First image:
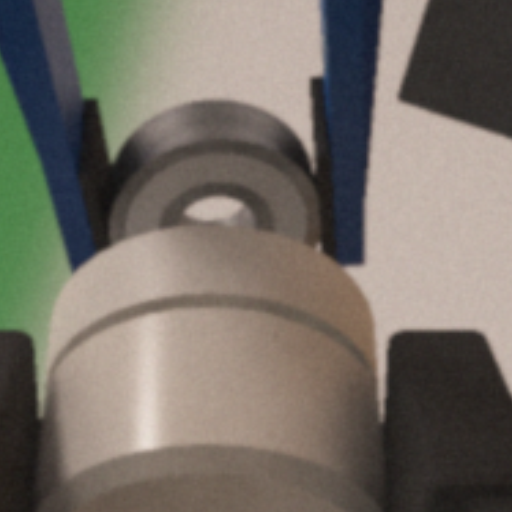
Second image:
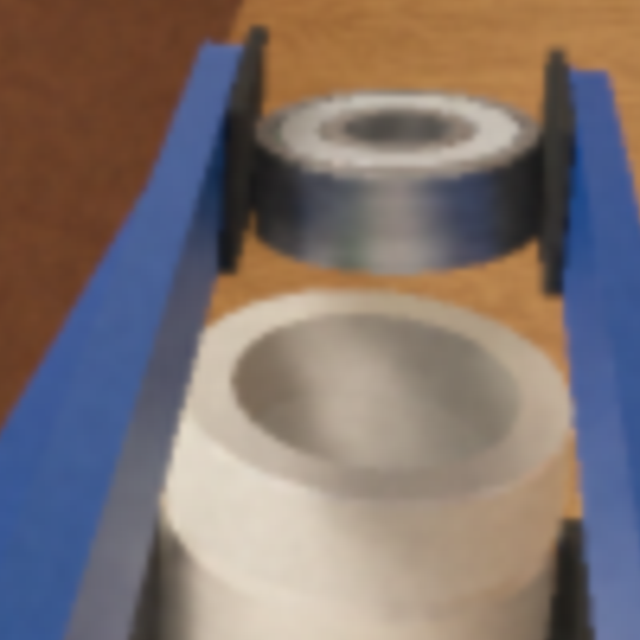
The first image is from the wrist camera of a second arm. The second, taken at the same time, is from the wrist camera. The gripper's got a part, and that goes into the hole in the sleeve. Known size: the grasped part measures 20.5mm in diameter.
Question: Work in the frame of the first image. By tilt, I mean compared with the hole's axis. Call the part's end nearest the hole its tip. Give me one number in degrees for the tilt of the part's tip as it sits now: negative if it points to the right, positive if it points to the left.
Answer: -5°

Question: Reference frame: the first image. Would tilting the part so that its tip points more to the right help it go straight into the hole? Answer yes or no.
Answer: no

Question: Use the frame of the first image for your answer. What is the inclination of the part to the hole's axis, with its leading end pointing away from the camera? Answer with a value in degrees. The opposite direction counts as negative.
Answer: -8

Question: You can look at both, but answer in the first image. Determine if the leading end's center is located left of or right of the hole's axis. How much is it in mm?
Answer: 0 mm

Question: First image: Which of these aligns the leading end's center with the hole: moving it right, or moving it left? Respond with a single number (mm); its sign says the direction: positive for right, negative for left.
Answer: 0

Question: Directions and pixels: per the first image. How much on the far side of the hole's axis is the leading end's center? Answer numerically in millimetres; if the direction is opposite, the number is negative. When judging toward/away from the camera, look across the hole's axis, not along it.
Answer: 0

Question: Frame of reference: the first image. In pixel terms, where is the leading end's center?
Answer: [216, 230]

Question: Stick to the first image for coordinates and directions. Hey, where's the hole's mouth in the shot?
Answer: [213, 336]

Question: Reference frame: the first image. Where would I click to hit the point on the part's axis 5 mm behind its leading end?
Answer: [212, 199]

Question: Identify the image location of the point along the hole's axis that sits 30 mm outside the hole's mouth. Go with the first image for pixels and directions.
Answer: [216, 113]

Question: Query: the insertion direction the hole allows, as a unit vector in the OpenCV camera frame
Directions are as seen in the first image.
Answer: [0.00, 0.84, -0.55]

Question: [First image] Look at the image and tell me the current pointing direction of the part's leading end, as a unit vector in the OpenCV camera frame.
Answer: [0.09, 0.75, -0.66]

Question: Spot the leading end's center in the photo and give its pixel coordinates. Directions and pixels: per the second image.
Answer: [397, 222]

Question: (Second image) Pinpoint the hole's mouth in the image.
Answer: [377, 386]

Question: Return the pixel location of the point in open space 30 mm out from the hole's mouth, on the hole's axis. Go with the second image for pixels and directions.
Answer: [419, 0]

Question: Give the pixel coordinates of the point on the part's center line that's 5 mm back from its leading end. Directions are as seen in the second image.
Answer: [397, 154]

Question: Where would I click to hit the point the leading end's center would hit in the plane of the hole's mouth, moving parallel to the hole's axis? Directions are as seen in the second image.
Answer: [379, 387]

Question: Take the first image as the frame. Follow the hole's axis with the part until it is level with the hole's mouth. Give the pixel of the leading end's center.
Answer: [215, 336]

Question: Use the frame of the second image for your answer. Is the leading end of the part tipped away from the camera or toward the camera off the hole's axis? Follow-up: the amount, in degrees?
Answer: Toward, 7°

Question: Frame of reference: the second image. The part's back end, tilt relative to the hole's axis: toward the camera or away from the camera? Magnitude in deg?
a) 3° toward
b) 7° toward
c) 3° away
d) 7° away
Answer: d
